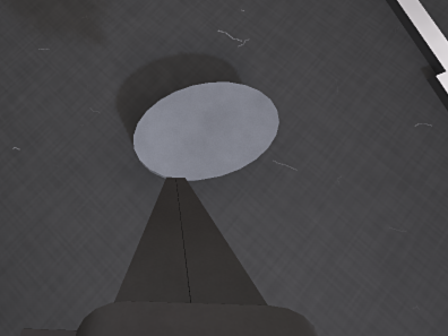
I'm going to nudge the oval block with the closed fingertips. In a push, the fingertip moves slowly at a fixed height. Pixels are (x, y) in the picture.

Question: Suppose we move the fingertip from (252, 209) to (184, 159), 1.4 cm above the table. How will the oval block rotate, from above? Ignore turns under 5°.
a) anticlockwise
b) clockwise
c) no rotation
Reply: b
